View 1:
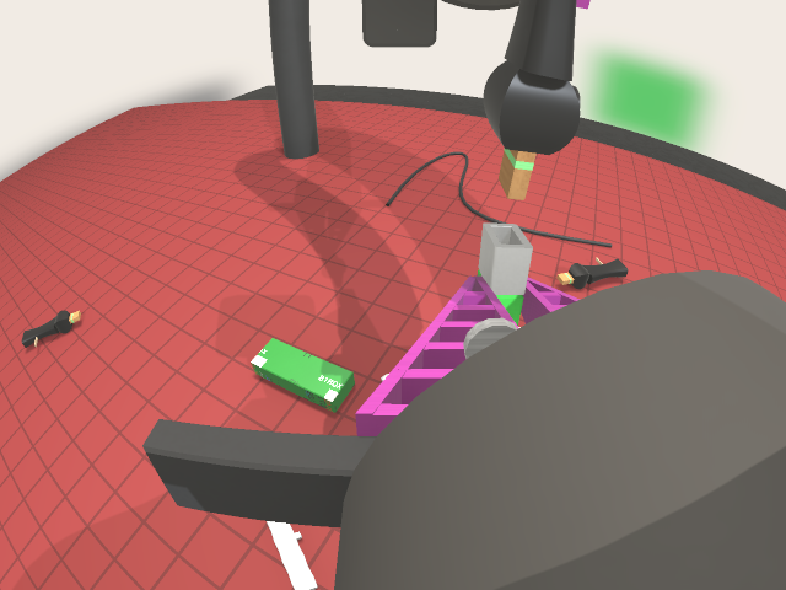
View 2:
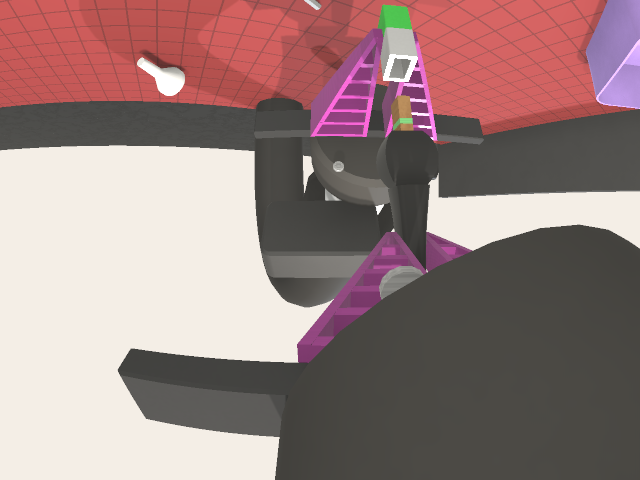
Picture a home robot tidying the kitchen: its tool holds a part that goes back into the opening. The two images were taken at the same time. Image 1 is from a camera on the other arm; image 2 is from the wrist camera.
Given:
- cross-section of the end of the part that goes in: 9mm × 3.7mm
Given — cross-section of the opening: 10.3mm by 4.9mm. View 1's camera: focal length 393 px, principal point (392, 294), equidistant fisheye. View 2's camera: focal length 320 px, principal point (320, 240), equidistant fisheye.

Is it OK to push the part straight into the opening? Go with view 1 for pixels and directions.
Not yet. Tilt the part's rear end 6° left and 10° farther from the camera, pivoting on its leading end. Shift the part 2 mm farther from the camera. Then guide it straight in.
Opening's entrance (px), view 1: (506, 234)
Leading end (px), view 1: (510, 189)
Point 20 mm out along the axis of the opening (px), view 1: (516, 147)
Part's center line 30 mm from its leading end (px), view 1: (539, 49)
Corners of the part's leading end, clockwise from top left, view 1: (498, 179), (513, 181), (523, 200), (507, 198)
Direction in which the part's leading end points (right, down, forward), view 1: [-0.05, 0.73, 0.68]
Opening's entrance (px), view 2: (399, 69)
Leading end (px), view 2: (399, 100)
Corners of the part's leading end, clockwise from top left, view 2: (397, 95), (409, 95), (402, 105), (391, 105)
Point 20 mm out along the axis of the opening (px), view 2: (406, 124)
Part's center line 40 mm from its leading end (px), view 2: (409, 234)
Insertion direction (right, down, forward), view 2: [0.00, -0.99, 0.12]
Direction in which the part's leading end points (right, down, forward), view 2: [-0.06, -1.00, -0.08]
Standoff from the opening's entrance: 11 mm
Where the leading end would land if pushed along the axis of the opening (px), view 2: (396, 71)
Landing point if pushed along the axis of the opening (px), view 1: (505, 237)

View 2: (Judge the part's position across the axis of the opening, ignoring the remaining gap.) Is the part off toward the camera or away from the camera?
away from the camera

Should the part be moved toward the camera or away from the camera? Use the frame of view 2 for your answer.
toward the camera
